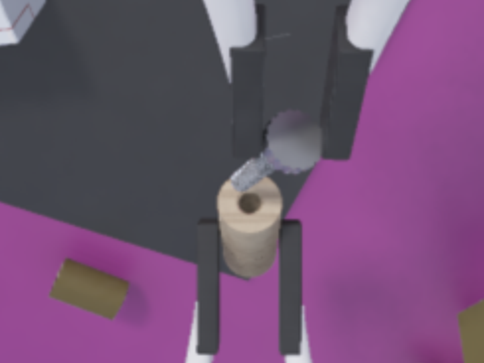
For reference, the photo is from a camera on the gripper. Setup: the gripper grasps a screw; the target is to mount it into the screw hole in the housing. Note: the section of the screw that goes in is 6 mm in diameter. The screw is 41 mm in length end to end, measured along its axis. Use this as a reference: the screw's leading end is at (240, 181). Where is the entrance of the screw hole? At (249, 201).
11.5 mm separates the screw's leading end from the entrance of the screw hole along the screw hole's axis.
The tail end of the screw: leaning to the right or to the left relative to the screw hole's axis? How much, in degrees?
18.6° right
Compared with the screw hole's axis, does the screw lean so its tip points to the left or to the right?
left
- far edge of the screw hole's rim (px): (249, 191)
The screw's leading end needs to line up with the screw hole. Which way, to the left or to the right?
right
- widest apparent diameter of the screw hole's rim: 23 px
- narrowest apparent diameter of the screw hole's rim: 22 px
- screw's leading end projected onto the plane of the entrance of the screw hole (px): (241, 196)
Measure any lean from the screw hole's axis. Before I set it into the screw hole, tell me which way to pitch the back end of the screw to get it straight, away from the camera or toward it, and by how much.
Away from the camera by 8.1°
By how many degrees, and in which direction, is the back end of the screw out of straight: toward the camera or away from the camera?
8.1°, toward the camera
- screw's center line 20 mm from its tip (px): (264, 163)
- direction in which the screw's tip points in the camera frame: [-0.32, 0.32, 0.89]
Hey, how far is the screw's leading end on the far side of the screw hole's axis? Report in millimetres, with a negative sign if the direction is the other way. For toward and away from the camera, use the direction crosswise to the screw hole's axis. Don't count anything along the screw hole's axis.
+2
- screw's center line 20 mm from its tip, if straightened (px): (239, 152)
